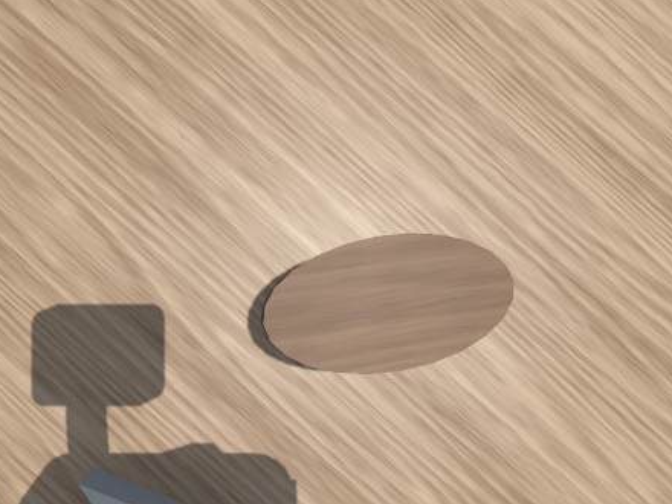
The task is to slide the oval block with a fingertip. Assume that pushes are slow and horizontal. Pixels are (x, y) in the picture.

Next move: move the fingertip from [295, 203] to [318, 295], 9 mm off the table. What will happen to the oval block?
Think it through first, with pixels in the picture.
In the picture, it goes mostly down.
The center of mass is at [380, 303].
The push's line passes left of the center of mass.
Pushing down, left of the center of mass, turns it counterclockwise.
Answer: It slides, and turns counterclockwise by about 25° (seen from above).
